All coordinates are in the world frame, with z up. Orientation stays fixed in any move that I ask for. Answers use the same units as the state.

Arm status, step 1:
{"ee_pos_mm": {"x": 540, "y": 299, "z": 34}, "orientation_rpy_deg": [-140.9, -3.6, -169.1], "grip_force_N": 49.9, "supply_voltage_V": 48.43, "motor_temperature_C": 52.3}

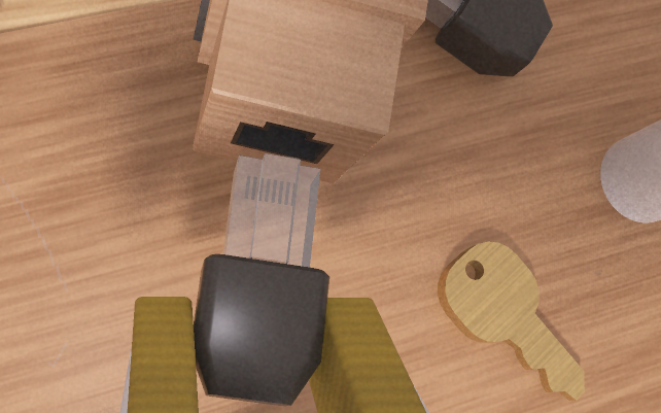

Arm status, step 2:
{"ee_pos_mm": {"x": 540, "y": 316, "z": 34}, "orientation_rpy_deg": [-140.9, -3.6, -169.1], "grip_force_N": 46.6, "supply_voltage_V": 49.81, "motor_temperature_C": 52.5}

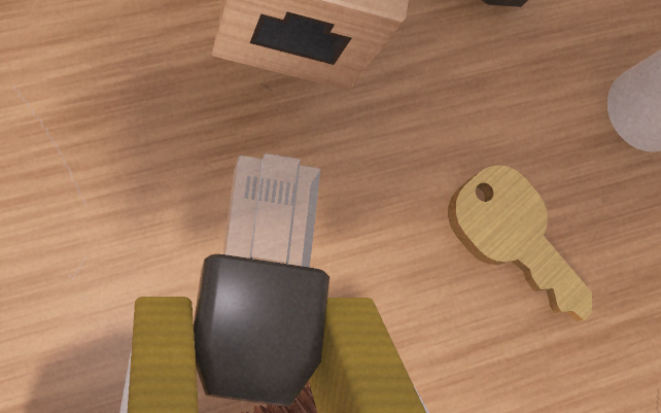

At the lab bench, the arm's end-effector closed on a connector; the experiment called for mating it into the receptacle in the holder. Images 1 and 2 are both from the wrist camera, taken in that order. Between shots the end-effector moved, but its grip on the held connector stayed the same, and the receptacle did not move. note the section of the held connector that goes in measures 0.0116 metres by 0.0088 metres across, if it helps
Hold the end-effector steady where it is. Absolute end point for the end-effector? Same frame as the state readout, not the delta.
{"x": 540, "y": 316, "z": 34}

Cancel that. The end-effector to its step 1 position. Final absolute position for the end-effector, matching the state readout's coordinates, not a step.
{"x": 540, "y": 299, "z": 34}
